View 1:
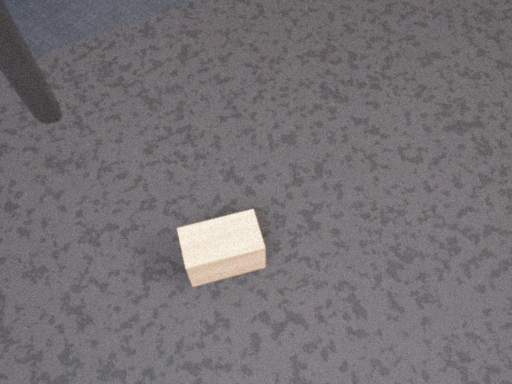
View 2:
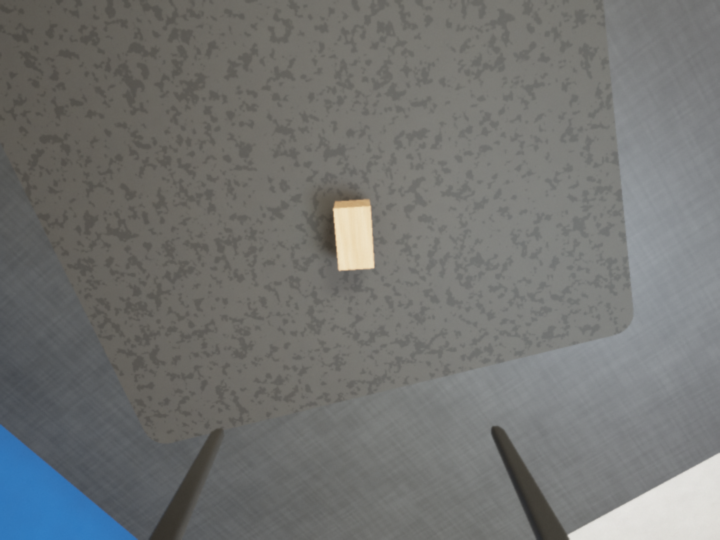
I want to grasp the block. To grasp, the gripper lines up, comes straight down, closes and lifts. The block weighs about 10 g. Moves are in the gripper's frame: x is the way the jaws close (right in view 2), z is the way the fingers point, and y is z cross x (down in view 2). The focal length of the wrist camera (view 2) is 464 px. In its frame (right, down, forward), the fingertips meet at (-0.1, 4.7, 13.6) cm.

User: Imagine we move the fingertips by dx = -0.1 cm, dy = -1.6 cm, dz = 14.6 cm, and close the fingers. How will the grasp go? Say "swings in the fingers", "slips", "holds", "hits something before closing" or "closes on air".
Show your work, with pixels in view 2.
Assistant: Open fingertips: (286, 247) and (421, 246)
Their height above the table: 1.7 cm
Way in: clear.
The fingers overlap it by 0.6 cm from their tips.
Width at the pads: 2.0 cm
Once gripped, the pads press on it head-on.
Weight: about 10 g
Center of mass: (354, 234), 0.6 cm horizontally from the middle of where it's gripped
The pads can hold that.
Answer: holds

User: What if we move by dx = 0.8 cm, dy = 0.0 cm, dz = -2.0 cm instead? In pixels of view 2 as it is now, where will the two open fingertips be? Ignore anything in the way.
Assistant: (234, 483) and (543, 479)

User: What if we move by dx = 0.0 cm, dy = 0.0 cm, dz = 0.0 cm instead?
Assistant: (224, 433) and (491, 430)

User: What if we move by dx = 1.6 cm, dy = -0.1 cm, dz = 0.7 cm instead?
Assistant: (283, 415) and (539, 412)

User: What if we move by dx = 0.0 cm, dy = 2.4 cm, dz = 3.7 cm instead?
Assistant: (257, 423) and (460, 421)

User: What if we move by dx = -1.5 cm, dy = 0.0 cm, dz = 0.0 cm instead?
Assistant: (174, 433) and (441, 430)

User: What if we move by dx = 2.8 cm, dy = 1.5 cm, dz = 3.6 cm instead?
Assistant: (328, 403) and (534, 401)
